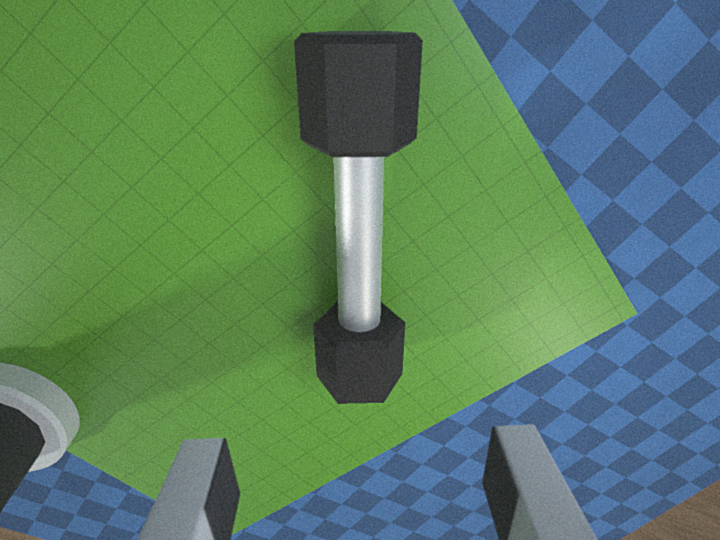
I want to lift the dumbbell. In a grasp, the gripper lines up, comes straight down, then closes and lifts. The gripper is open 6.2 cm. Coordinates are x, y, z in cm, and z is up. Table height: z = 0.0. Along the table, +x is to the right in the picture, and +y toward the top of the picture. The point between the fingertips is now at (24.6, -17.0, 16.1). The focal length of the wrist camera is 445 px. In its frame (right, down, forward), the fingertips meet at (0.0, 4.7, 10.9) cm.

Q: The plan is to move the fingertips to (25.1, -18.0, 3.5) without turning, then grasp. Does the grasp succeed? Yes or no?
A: No

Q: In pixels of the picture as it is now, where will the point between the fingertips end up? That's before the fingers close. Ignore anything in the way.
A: (361, 254)

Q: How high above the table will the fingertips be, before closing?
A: 3.5 cm

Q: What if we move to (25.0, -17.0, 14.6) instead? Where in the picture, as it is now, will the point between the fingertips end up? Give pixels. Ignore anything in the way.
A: (373, 411)
